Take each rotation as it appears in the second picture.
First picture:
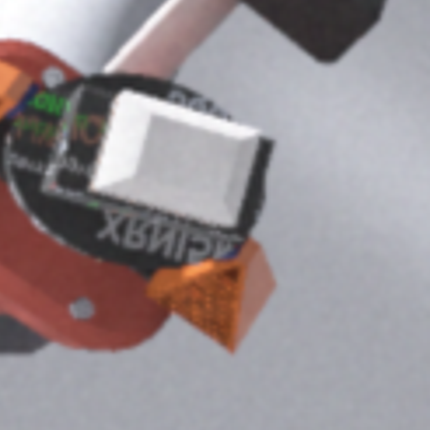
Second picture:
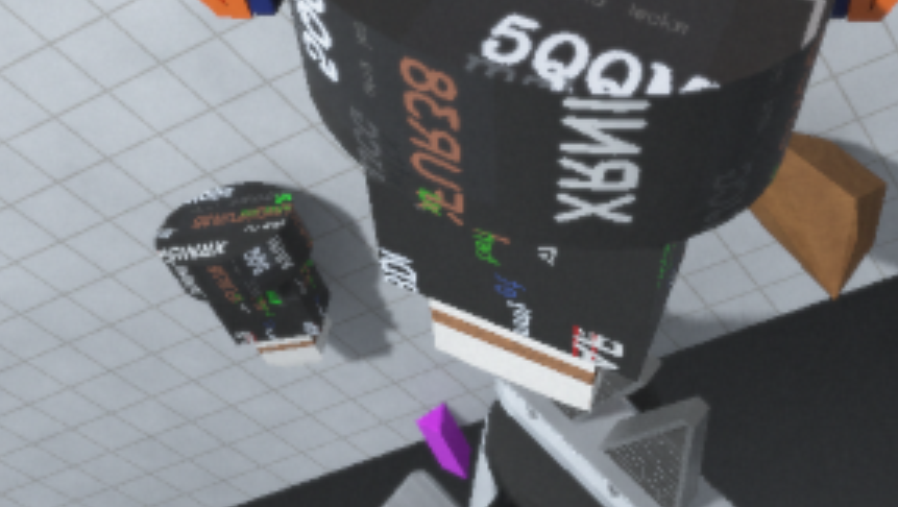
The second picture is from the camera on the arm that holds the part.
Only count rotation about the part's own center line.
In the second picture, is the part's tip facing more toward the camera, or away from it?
away

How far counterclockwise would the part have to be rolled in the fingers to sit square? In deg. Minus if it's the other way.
+19.1
